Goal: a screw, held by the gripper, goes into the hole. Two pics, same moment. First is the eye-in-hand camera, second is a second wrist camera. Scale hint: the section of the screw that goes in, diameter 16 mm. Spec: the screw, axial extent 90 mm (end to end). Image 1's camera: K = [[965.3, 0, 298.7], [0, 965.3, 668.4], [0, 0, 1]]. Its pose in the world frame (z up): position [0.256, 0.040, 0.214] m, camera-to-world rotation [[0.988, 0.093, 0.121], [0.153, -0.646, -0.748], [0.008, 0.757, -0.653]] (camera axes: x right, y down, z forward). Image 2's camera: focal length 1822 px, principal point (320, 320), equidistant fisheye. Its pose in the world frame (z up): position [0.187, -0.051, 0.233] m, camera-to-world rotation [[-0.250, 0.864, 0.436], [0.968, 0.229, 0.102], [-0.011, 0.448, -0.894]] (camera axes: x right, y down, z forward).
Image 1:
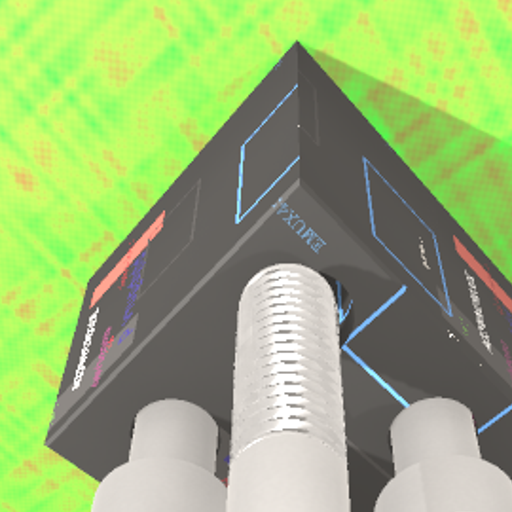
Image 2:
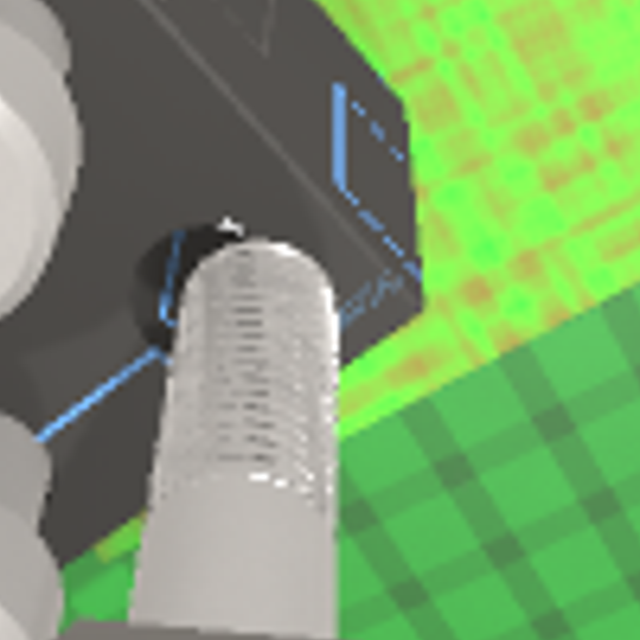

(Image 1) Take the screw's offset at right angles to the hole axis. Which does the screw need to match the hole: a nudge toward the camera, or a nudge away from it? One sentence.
It needs a nudge away from the camera.
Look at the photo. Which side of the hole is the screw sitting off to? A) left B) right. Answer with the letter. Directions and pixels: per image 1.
A
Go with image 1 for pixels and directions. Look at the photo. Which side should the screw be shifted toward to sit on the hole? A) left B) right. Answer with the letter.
B
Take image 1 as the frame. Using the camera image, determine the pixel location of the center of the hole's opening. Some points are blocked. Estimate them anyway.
(304, 317)
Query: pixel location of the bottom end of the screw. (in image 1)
(288, 308)
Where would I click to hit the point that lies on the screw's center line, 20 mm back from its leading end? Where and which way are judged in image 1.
(288, 379)
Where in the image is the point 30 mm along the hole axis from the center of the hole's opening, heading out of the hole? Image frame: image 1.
(307, 423)
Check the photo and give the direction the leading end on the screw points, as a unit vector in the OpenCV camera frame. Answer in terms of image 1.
[-0.01, -0.76, 0.65]
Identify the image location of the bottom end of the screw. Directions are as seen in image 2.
(260, 309)
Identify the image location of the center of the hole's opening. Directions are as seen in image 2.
(209, 299)
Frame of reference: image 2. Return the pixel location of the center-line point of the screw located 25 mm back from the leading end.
(248, 435)
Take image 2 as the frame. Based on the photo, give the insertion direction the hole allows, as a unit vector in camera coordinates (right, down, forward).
[0.01, -0.45, 0.89]
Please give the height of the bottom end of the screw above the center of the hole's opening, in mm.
6.6
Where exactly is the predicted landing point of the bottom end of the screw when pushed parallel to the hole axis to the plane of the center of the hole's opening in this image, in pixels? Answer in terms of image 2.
(262, 280)
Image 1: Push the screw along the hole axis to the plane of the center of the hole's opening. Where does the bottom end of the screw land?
(288, 287)
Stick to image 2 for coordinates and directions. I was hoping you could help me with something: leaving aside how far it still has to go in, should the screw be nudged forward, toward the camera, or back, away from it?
back
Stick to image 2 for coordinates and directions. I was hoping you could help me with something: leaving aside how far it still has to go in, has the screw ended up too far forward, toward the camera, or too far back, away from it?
forward
